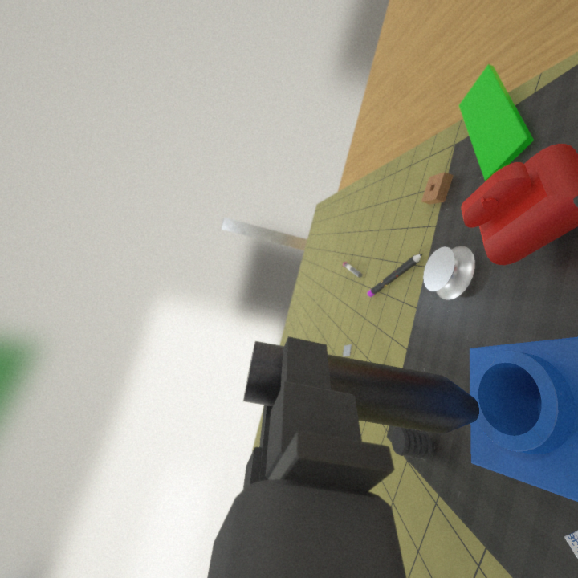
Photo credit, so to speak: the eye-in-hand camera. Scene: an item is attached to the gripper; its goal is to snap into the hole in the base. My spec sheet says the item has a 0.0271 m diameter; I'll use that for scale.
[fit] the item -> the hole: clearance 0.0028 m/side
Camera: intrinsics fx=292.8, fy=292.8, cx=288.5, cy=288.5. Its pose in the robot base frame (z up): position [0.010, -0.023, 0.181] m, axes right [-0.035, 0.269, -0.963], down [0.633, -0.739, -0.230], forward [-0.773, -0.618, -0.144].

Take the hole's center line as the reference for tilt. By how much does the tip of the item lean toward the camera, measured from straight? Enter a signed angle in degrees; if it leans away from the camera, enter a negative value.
3°
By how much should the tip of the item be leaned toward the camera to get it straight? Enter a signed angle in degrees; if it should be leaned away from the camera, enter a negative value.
-3°
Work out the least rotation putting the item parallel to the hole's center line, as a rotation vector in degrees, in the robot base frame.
[-3, 1, 0]
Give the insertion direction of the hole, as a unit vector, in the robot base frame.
[0.00, 0.00, -1.00]
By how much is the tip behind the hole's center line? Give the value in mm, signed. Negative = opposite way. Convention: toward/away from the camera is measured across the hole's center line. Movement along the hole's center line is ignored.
+9.3
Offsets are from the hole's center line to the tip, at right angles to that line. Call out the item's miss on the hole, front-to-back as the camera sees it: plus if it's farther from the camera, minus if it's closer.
+9.3 mm
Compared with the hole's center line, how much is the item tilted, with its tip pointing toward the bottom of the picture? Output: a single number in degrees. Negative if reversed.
-1
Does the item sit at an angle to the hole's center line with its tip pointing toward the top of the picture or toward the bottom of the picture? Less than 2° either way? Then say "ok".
ok
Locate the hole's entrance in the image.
[506, 397]
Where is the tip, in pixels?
[469, 408]
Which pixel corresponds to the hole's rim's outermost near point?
[541, 403]
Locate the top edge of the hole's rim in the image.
[506, 362]
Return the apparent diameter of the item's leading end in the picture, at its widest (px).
27 px
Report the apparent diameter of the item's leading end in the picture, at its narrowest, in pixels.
18 px
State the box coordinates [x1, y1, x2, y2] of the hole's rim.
[478, 362, 541, 435]
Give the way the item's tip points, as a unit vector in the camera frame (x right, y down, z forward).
[0.97, 0.20, 0.10]
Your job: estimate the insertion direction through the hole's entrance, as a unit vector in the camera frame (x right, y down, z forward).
[0.96, 0.23, 0.14]
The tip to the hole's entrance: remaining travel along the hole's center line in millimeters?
11.2 mm
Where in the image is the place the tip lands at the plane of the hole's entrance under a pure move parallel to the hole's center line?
[489, 412]
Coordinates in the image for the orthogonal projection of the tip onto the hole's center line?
[485, 393]
